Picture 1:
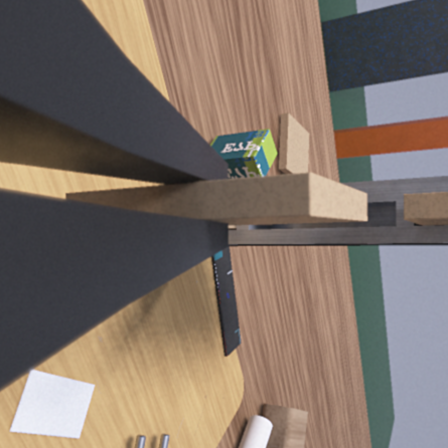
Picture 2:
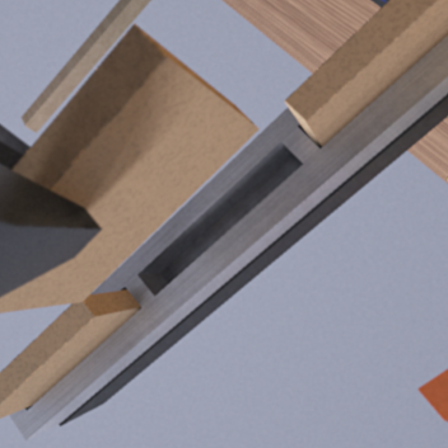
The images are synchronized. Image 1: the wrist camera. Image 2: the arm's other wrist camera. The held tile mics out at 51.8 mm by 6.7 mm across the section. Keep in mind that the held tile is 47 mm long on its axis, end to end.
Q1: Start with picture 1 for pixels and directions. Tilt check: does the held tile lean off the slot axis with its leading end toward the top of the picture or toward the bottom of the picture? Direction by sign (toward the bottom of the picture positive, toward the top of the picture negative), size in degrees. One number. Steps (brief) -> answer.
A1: Leading end at (268, 211)
30 mm back along its center line: (214, 206)
If it were straight, that would be at (211, 203)
The difference has a component of 3.0 px toward the bottom of the picture
At about 4.73 px/mm, that's 3.0 / 4.73 = 0.6 mm
Its rear end leans asin(0.6 / 30) = 1° that way, so its leading end points toward the top of the picture
So: -1

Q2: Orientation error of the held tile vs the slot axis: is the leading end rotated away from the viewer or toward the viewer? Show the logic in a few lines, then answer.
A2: Leading end at (268, 211)
30 mm back along its center line: (214, 206)
If it were straight, that would be at (211, 203)
The difference has a component of 3.7 px toward the viewer
At about 4.06 px/mm, that's 3.7 / 4.06 = 0.9 mm
Its rear end leans asin(0.9 / 30) = 2° that way, so its leading end points away from the viewer
So: away

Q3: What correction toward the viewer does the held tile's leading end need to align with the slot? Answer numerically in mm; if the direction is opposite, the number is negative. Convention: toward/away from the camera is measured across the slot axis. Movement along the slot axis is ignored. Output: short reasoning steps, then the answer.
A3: Picture 1: leading end at (268, 211), slot at (316, 216)
Picture 2: leading end at (154, 211), slot at (214, 223)
Let g be the gap along the axis, d the offset away from picture 1's camera, and s the offset downward in picture 1
s ≈ 1.0 mm
In picture 1 it looks 12.8 mm out along the axis: 0.31 g + 0.95 d - 0.01 s = 12.8
In picture 2 it looks 12.6 mm out along the axis: 0.27 g - 0.72 d + 0.64 s = 12.6
Solving: g = 42.9 mm, d = -0.5 mm
So: -0.5

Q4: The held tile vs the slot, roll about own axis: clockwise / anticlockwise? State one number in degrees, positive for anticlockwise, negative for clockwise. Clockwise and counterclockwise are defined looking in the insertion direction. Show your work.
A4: Across its leading end, its midline runs from (268, 199) to (268, 224)
Matched to the slot, that would run from (268, 199) to (268, 224)
So it's rolled about 0°
So: 0

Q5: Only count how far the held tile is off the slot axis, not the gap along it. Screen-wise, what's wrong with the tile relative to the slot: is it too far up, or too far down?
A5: It's too far down on the screen.

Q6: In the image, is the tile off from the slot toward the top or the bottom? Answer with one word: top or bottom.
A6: bottom
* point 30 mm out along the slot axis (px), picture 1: (285, 211)
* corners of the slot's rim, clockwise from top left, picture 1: (248, 208), (396, 201), (396, 226), (248, 229)
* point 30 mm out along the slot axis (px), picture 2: (179, 217)
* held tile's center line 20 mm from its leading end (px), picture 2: (109, 203)
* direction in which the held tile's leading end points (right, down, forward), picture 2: [0.51, 0.00, 0.86]
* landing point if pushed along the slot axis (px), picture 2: (211, 221)
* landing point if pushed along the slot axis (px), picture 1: (317, 219)
